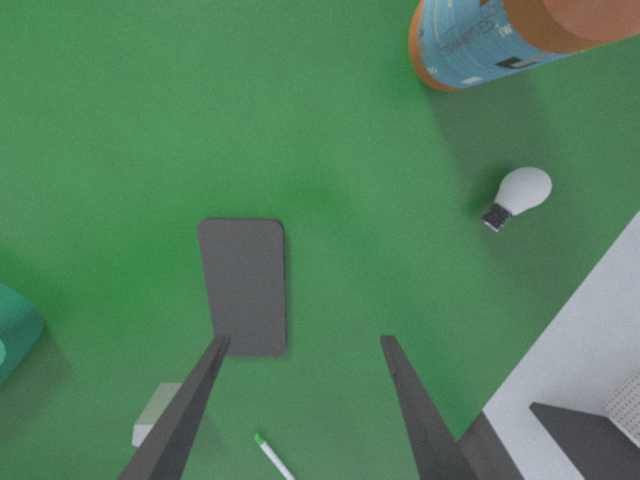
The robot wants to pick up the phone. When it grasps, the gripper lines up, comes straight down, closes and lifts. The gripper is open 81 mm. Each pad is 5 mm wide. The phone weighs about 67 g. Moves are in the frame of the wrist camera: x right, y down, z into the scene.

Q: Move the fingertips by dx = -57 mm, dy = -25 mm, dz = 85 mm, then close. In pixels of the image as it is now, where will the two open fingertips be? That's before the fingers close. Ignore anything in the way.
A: (199, 271) and (292, 272)

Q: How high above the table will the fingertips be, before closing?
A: 4 mm

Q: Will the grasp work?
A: Yes.

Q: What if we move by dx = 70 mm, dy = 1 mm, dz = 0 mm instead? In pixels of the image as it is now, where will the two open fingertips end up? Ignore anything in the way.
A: (361, 338) and (507, 338)

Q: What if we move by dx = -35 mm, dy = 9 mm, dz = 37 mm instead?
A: (198, 330) and (316, 330)
